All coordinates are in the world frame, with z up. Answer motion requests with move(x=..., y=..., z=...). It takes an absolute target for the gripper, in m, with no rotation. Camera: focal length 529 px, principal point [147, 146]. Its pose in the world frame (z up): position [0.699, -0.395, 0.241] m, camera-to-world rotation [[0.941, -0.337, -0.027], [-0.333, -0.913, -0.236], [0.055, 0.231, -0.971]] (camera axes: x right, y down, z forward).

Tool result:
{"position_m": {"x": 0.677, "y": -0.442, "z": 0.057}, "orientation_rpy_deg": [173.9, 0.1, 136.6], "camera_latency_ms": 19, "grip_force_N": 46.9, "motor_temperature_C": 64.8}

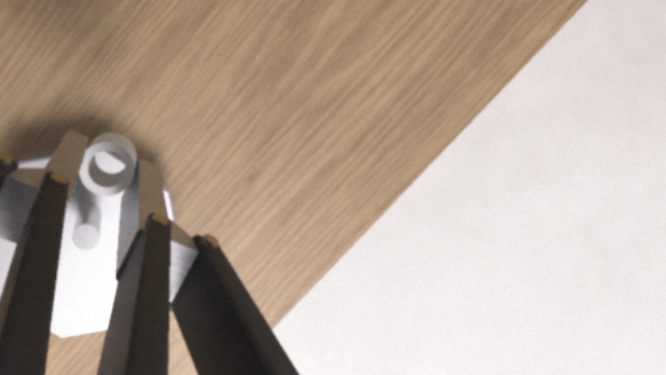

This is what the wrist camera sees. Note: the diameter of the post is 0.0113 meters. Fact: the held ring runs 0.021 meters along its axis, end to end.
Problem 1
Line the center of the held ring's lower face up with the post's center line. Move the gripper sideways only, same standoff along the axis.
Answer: move(x=0.656, y=-0.470, z=0.057)
